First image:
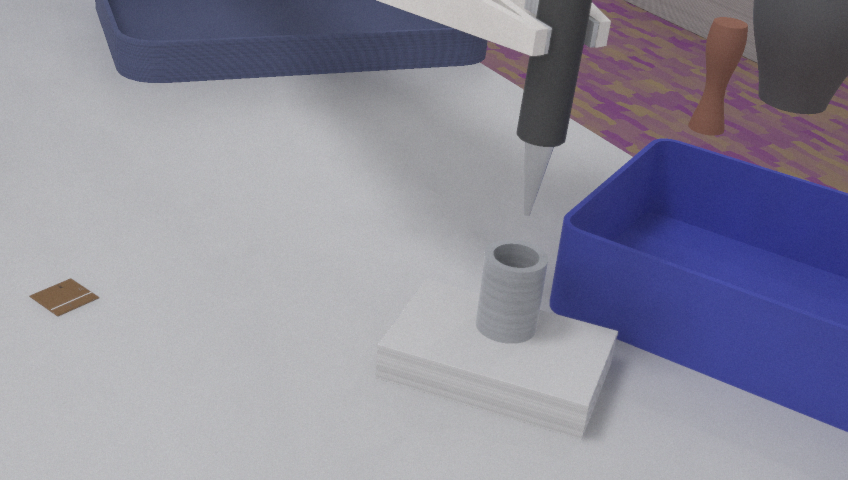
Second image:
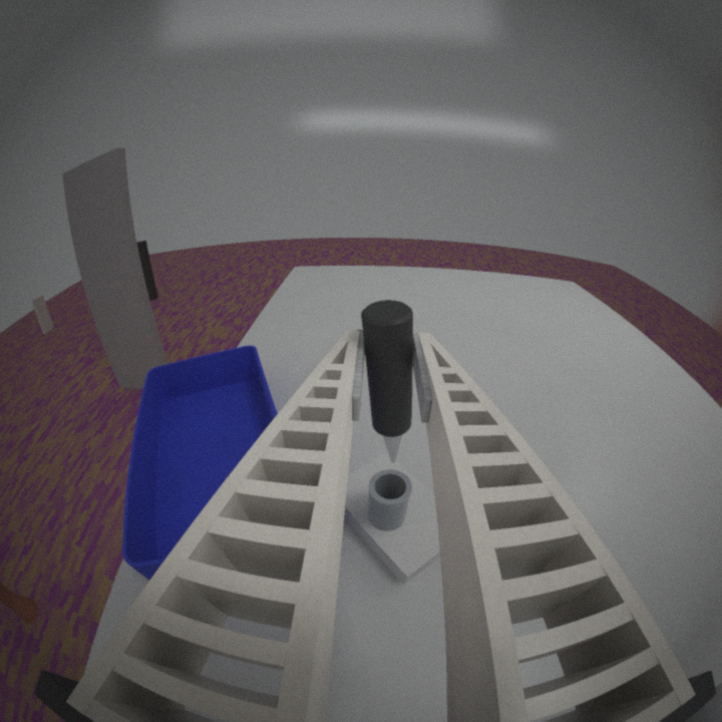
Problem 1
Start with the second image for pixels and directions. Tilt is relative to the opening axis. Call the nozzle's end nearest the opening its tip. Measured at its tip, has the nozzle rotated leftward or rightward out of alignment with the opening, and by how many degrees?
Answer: Rightward, 5°
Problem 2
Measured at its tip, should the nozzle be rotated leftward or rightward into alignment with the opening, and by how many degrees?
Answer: Leftward, 5°
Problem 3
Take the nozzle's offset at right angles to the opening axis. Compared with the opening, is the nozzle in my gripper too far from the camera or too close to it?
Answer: It's too far from the camera.
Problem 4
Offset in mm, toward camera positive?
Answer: -2 mm
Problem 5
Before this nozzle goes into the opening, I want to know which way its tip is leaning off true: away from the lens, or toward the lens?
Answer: Away from the lens
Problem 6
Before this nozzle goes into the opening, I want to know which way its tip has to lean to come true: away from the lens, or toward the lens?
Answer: Toward the lens
